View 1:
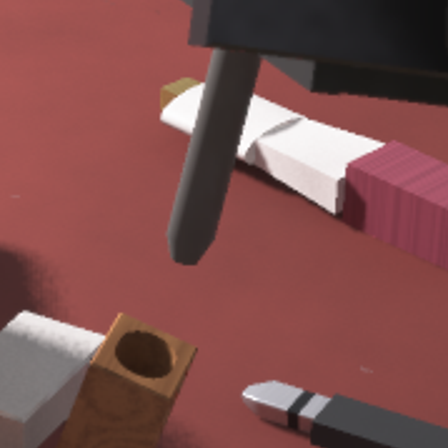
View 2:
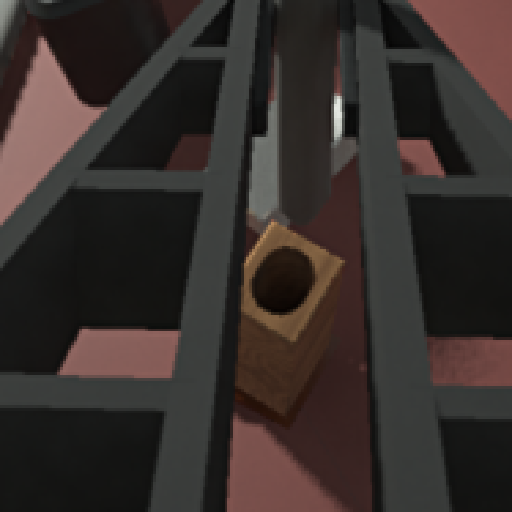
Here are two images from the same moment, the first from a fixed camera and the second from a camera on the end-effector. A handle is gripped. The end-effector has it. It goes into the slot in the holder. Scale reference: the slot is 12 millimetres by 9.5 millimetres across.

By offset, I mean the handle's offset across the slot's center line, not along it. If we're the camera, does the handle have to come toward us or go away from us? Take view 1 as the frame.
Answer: toward us
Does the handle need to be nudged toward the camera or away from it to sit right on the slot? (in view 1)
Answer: Toward it
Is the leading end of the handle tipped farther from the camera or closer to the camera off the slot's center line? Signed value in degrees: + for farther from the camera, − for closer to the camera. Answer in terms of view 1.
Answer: -10.2
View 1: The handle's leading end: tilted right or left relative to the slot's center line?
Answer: right
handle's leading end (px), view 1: [185, 258]
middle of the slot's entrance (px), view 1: [145, 354]
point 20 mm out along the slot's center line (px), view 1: [186, 256]
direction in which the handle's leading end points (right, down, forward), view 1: [-0.21, 0.91, 0.36]
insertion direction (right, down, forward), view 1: [-0.30, 0.80, 0.53]
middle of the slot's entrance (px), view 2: [283, 280]
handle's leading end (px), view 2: [303, 210]
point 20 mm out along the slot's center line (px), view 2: [287, 232]
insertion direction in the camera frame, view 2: [-0.02, 0.58, 0.82]
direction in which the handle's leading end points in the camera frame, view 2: [0.01, 0.74, 0.67]
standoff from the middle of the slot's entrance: 15.7 mm
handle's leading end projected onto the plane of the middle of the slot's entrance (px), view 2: [299, 249]
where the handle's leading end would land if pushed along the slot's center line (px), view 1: [153, 334]
